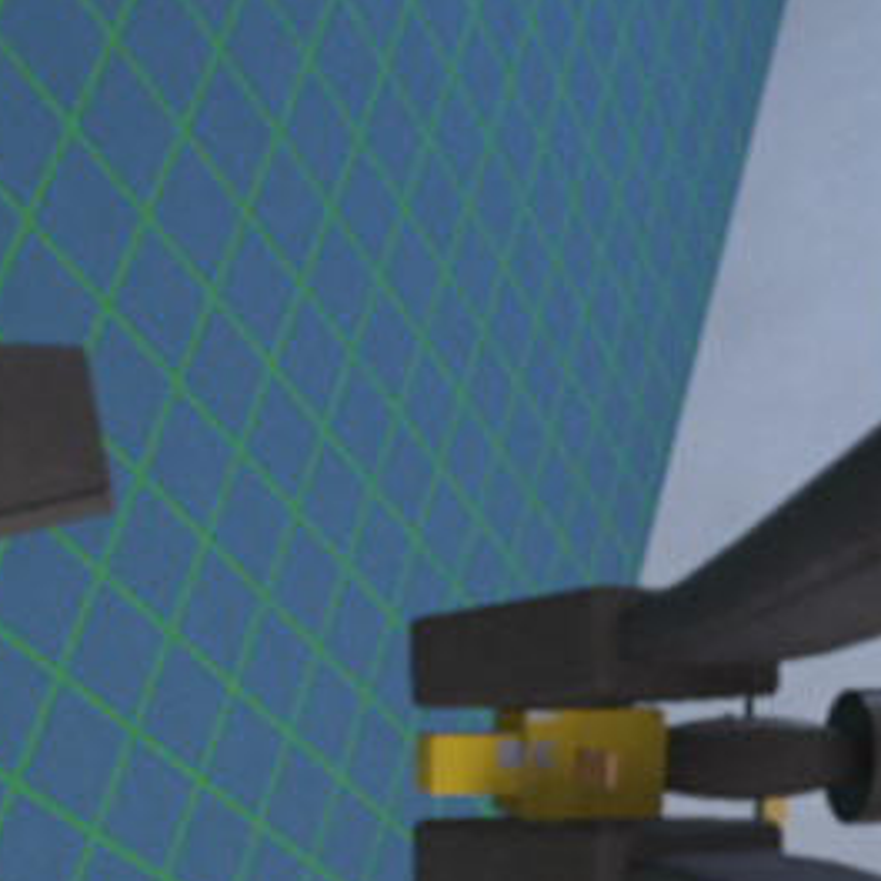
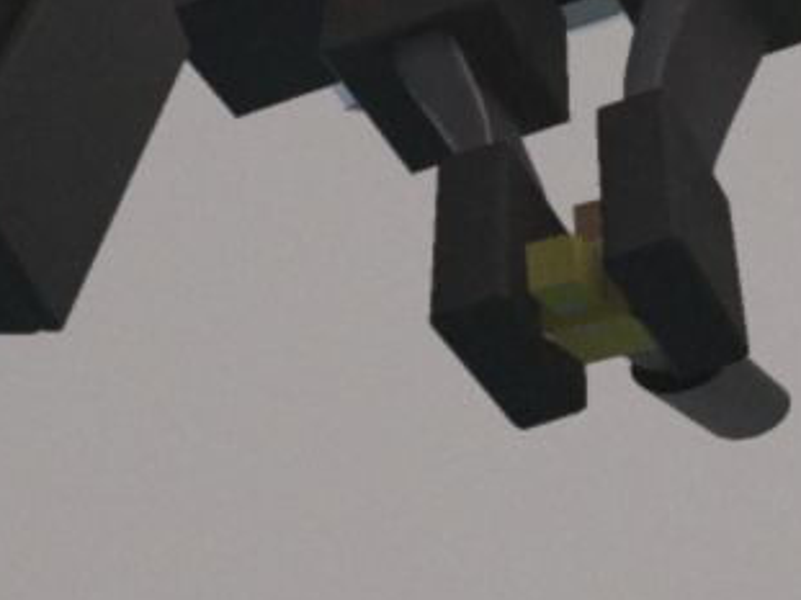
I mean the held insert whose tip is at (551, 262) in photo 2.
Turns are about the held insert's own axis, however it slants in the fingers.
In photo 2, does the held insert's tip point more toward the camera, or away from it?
Toward

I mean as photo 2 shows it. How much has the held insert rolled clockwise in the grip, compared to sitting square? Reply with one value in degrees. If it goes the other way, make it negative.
5
